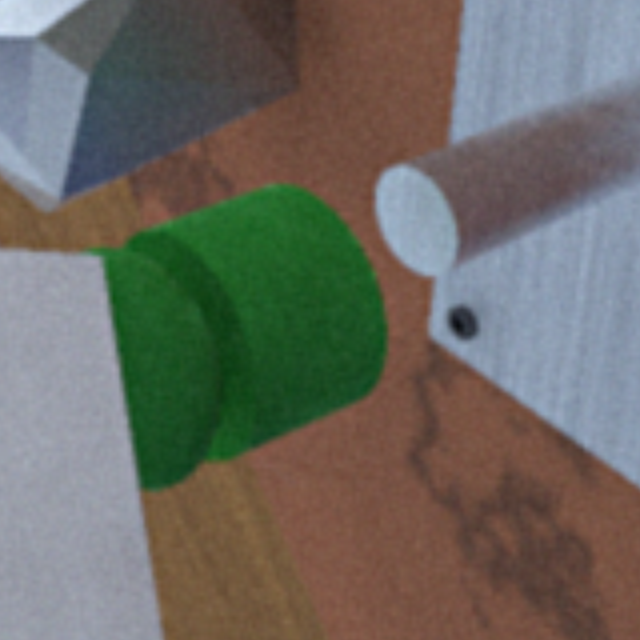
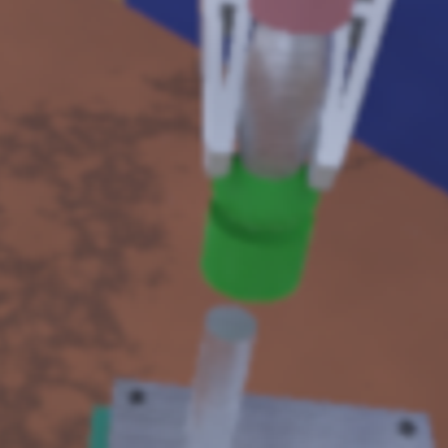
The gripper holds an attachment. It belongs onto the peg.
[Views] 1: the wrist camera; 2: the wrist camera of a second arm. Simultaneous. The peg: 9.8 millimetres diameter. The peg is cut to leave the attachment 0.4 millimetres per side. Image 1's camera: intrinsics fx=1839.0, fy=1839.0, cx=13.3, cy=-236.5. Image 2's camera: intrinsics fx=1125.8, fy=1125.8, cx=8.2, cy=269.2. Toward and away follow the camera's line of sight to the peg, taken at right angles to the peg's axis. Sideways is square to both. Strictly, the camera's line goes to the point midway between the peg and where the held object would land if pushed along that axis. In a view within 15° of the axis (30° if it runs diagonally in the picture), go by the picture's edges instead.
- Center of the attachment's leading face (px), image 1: x=311, y=292
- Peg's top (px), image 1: x=415, y=220
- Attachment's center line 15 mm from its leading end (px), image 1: x=169, y=349
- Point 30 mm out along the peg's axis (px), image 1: x=143, y=336
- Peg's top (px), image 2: x=231, y=323
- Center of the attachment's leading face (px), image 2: x=250, y=269
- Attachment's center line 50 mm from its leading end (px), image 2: x=294, y=33
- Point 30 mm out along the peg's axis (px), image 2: x=256, y=202
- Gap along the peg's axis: 13.2 mm
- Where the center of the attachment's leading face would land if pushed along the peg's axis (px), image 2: x=239, y=319
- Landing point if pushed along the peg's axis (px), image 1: x=423, y=243

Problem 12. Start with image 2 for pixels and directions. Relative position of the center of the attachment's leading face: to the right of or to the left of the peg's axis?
Right

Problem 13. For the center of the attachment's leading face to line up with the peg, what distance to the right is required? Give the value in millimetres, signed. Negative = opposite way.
-1.5

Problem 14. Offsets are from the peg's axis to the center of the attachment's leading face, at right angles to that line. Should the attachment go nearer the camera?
Yes

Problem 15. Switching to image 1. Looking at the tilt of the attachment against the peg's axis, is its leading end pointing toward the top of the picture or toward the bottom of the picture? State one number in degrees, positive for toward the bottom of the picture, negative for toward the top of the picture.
1
